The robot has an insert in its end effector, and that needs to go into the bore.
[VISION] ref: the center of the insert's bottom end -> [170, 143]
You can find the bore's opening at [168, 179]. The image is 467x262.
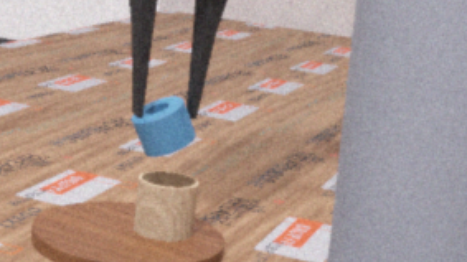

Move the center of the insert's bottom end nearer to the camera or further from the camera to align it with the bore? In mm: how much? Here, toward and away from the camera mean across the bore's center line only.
Unclear from this view: somewhere between 3.0 mm nearer and 13.0 mm further. A closer look or another angle would help.
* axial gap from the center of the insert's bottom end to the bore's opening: 23.7 mm
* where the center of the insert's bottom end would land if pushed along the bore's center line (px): [166, 180]
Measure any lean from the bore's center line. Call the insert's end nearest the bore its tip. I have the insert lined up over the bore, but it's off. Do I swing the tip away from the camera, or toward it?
Toward the camera.
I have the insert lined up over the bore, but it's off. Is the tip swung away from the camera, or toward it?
Away from the camera.
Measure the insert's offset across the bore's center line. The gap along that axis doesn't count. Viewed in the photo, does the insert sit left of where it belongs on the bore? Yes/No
Yes
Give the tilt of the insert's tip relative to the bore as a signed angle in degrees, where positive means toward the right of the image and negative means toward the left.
+25.2°
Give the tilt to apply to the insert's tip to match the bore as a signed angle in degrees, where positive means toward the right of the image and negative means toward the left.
-25.2°
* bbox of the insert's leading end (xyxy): [144, 130, 195, 157]
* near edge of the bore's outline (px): [168, 186]
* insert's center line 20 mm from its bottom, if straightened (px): [173, 111]
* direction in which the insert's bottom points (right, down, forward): [0.35, 0.84, 0.41]
